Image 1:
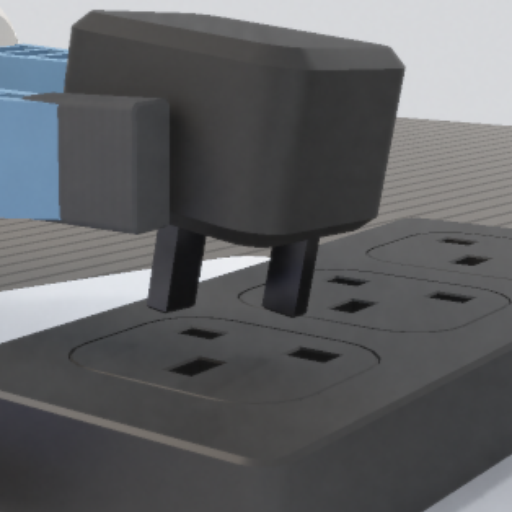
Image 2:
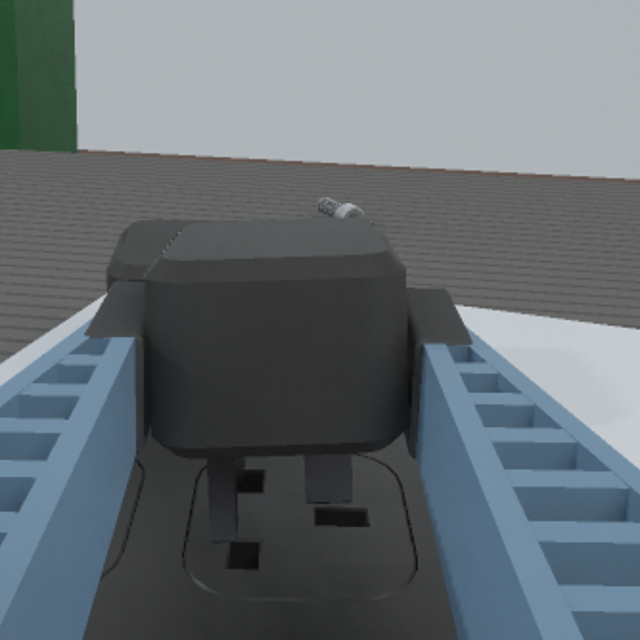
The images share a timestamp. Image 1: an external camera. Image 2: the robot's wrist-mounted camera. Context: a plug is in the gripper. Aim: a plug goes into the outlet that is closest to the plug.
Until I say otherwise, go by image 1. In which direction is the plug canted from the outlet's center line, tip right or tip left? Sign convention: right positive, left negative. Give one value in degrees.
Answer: -8
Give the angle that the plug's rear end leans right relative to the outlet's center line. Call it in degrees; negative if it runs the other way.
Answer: 8
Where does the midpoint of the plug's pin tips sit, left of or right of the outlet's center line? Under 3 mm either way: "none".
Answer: Left
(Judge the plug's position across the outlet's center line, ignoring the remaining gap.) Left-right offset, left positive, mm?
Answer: 4 mm
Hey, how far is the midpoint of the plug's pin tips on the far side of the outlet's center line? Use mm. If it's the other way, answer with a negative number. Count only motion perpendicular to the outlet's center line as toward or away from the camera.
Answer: 6
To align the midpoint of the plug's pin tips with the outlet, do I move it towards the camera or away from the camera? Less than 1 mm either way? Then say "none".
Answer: Towards
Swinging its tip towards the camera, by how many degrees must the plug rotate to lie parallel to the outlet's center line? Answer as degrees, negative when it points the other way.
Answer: 2
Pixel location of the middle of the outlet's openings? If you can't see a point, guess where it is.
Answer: x=221, y=355
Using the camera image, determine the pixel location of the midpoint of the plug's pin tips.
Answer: x=197, y=301
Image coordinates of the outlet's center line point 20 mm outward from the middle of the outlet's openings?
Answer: x=222, y=235
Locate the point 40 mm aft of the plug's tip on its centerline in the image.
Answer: x=234, y=64
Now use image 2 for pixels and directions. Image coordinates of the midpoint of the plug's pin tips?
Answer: x=284, y=501
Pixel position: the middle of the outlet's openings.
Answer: x=299, y=516
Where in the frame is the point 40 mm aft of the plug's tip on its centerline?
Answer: x=277, y=270
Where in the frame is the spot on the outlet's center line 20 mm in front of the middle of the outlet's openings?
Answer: x=303, y=414
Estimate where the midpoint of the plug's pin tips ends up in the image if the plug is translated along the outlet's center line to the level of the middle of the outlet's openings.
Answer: x=283, y=539
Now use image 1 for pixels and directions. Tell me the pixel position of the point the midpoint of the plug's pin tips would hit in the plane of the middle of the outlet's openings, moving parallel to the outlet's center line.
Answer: x=197, y=344
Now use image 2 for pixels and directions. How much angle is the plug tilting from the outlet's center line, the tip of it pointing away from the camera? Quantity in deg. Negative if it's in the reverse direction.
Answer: -8
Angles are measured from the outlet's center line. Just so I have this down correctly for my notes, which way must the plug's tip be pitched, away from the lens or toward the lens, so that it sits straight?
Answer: Away
